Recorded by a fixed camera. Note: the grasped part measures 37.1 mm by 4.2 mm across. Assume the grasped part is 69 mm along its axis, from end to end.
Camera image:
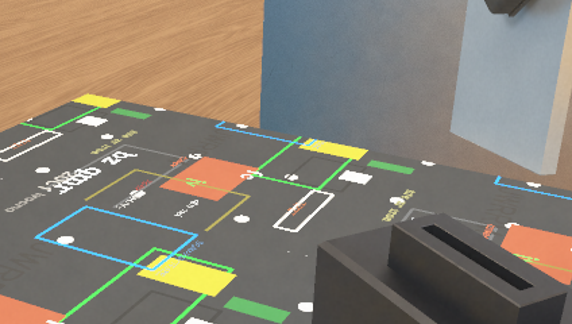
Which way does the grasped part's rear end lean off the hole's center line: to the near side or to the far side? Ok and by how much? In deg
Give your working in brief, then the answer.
Tip at [498, 151]
30 mm back along its center line: [519, 24]
If it were straight, that would be at [520, 26]
The difference has a component of 2.6 px to the far side
At about 0.96 px/mm, that's 2.6 / 0.96 = 2.7 mm
Its rear end leans asin(2.7 / 30) = 5° that way, so its tip points to the near side
=> far side, 5 degrees
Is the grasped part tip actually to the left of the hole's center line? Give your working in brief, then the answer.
Tip at [498, 151], hole at [474, 254]
Gap along the axis ≈ 29.4 mm
Pushed straight in, it lands at [479, 259]
Its miss has a component of 6.3 px right
Scale that way ≈ 3.98 px/mm
Offset = 6.3 / 3.98 = 1.6 mm
=> no
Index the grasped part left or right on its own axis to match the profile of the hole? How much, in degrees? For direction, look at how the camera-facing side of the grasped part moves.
right, 9 degrees
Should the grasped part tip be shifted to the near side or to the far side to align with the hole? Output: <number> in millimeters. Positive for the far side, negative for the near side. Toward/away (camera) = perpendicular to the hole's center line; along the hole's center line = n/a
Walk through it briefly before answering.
Tip at [498, 151], hole at [474, 254]
Gap along the axis ≈ 29.4 mm
Pushed straight in, it lands at [479, 259]
Its miss has a component of 3.3 px to the near side
Scale that way ≈ 1.75 px/mm
Offset = 3.3 / 1.75 = 1.9 mm
=> 1.9
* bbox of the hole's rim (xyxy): [420, 223, 534, 290]
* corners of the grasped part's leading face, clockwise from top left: [449, 132], [463, 131], [555, 174], [539, 175]
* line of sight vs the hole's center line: 63 degrees
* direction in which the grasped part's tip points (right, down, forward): [-0.05, 0.92, 0.38]
